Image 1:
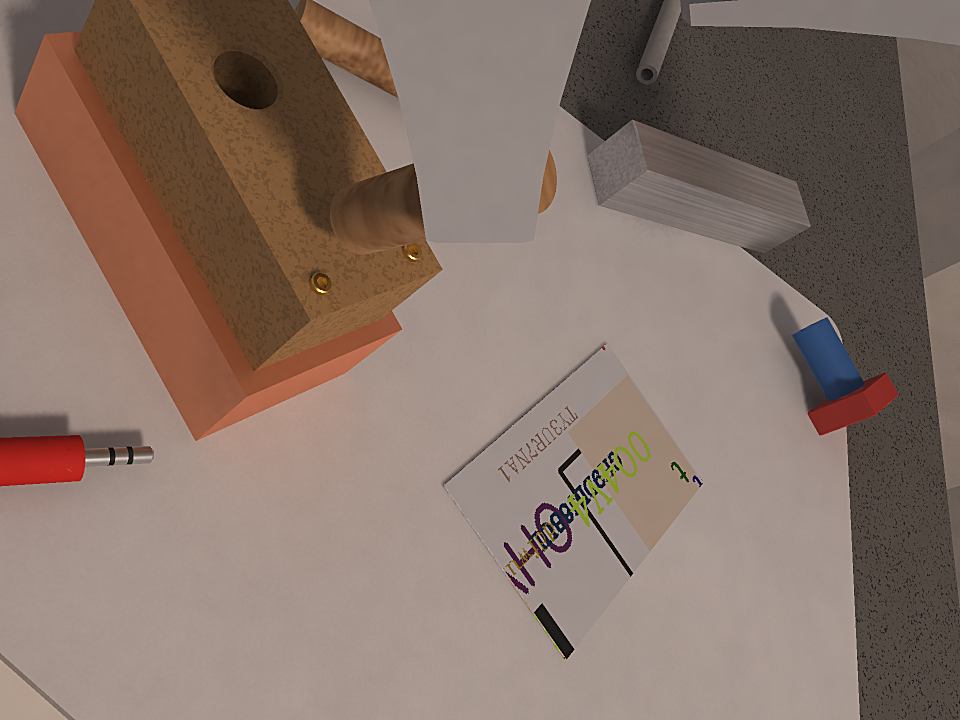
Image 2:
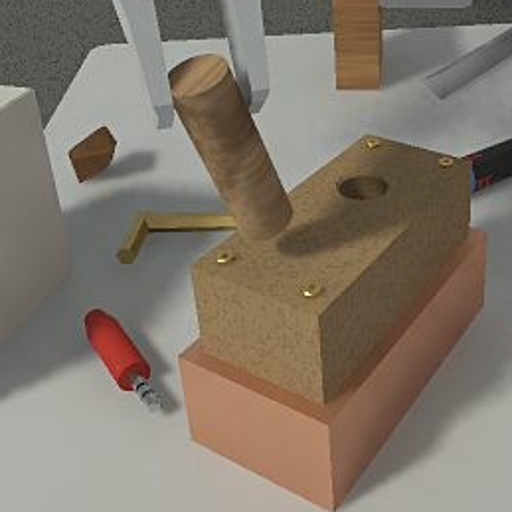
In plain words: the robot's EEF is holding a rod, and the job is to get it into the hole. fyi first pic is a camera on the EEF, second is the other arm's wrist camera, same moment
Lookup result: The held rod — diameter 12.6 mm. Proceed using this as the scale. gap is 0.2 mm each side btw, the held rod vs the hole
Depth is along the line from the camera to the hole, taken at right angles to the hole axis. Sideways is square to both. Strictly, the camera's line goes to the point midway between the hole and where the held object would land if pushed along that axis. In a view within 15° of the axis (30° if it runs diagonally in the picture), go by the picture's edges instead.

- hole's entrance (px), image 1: x=248, y=77
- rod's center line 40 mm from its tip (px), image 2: x=198, y=80
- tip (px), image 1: x=359, y=219
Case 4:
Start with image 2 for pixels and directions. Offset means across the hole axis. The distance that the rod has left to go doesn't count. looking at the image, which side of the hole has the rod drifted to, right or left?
left
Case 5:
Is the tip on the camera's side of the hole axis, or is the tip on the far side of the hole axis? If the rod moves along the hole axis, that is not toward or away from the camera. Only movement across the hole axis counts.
camera's side
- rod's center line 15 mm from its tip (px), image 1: x=412, y=204
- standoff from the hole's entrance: 9.9 mm
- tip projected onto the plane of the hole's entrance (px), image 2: x=269, y=255
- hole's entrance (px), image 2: x=363, y=185
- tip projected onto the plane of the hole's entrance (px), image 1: x=333, y=245
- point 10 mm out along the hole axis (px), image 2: x=362, y=151
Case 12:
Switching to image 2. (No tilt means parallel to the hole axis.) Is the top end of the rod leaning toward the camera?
Yes
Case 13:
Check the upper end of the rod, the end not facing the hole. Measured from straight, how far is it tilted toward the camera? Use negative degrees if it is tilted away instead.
14°
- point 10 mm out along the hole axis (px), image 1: x=270, y=44
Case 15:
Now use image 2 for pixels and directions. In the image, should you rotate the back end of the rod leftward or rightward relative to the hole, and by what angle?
Rightward, 14°
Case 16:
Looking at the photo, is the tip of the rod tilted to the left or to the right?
To the right.
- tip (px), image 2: x=265, y=218
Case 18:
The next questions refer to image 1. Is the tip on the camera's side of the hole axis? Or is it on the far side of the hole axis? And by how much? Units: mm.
camera's side, 19.4 mm
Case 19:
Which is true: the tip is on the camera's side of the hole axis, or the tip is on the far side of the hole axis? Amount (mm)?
camera's side, 19.4 mm
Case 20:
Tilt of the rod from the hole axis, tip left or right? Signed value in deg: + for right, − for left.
-16
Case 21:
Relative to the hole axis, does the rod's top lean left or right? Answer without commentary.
right
